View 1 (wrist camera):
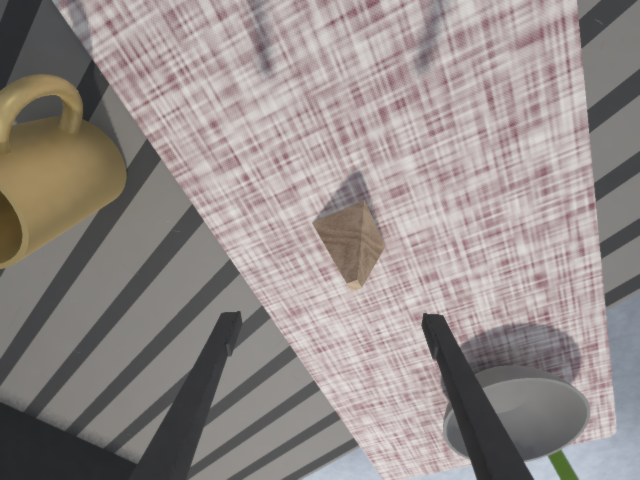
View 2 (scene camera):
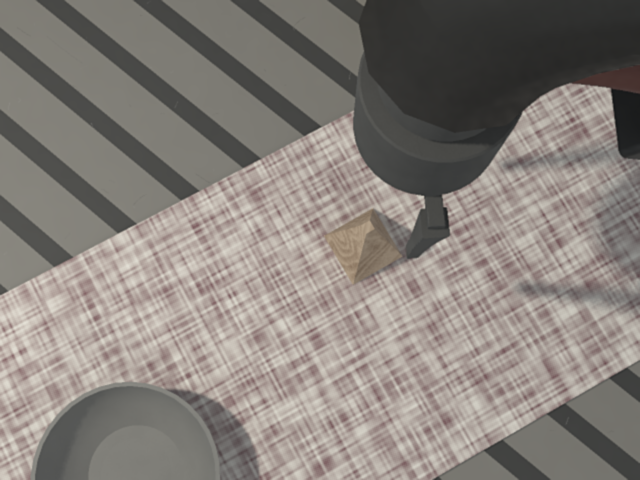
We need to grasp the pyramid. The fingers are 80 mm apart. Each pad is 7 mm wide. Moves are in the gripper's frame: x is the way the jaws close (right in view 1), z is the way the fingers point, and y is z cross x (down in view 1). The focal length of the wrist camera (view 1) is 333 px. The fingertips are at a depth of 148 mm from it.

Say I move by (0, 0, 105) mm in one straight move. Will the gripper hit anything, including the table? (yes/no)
no

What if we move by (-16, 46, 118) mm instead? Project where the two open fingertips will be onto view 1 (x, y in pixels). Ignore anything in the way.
(263, 262) and (360, 262)

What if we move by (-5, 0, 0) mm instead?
(230, 316) and (410, 318)

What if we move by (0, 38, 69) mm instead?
(272, 291) and (390, 292)

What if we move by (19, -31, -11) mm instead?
(276, 274) and (494, 275)

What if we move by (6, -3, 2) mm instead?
(254, 308) and (434, 309)

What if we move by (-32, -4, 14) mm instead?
(181, 289) and (347, 290)

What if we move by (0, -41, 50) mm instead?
(254, 190) and (409, 190)

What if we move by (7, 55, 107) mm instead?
(290, 279) and (390, 279)
